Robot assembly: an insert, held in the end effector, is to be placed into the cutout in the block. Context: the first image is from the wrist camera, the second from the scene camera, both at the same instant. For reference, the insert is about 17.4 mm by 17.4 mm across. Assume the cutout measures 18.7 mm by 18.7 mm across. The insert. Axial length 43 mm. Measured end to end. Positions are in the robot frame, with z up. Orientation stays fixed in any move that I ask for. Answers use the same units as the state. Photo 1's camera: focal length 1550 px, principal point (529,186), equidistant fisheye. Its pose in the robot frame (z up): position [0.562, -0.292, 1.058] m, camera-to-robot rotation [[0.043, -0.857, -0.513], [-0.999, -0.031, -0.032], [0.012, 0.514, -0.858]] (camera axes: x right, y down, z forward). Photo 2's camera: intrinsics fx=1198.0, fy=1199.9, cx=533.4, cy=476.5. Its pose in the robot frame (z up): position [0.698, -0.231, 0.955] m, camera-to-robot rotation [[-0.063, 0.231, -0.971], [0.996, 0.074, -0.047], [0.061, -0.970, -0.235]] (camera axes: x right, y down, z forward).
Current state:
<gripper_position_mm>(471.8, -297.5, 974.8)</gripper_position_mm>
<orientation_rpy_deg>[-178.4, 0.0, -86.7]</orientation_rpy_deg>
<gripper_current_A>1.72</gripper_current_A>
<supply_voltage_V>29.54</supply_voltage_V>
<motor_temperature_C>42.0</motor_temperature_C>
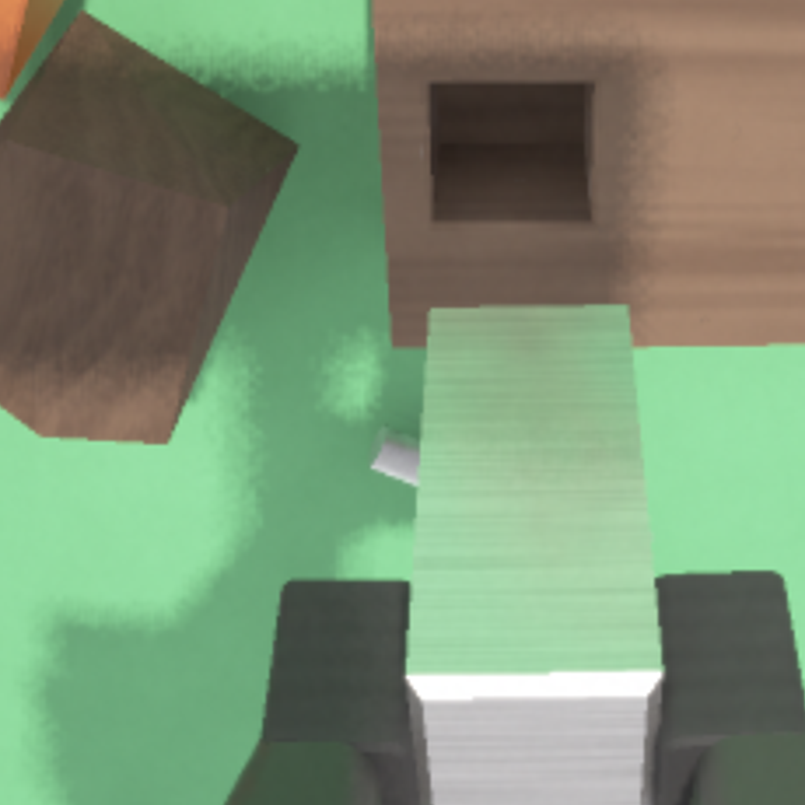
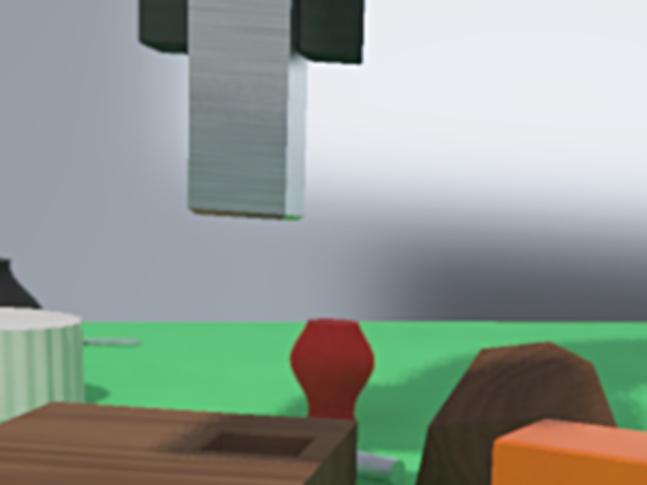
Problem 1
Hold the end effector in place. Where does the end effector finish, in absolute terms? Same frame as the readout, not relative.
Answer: (471.8, -297.5, 974.8)
